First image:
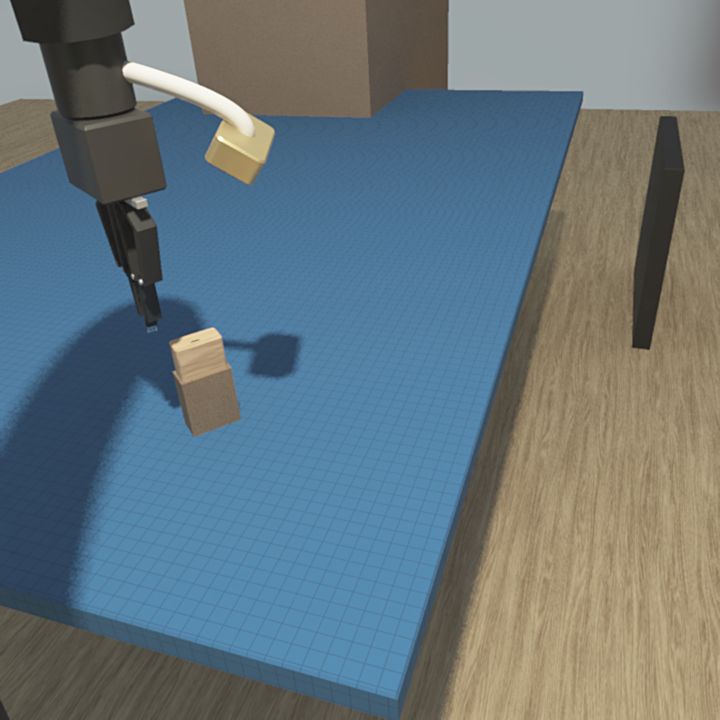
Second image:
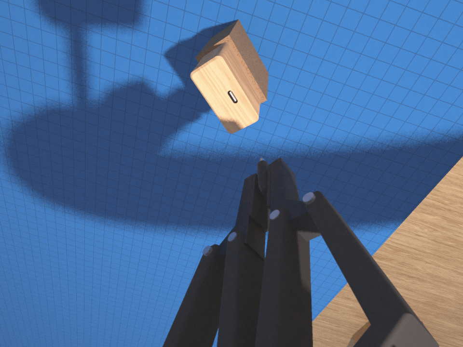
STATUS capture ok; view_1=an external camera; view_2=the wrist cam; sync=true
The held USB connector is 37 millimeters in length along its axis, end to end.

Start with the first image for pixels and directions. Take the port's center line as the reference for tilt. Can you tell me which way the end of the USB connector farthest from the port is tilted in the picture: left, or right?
Right
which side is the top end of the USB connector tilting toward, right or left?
right
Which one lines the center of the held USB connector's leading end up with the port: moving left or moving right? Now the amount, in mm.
35.8 mm right
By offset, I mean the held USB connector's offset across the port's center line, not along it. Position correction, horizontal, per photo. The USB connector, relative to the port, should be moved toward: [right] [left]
Right
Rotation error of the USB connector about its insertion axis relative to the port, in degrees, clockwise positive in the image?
-8
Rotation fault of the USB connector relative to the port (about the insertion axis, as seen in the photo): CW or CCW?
CCW
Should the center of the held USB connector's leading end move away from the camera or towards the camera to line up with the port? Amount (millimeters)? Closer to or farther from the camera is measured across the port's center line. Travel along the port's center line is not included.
9.8 mm away
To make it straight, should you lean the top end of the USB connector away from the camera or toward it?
away
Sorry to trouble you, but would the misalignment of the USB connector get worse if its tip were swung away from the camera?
Yes
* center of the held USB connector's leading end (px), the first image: (152, 331)
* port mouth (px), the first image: (195, 341)
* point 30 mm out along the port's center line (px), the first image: (189, 313)
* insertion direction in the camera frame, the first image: [0.06, 0.84, 0.54]
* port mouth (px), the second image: (232, 97)
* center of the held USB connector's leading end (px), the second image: (264, 163)
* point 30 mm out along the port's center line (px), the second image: (226, 118)
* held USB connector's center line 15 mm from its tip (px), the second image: (266, 174)
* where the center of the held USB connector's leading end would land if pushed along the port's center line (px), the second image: (265, 142)
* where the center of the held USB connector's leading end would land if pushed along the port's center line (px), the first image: (157, 354)
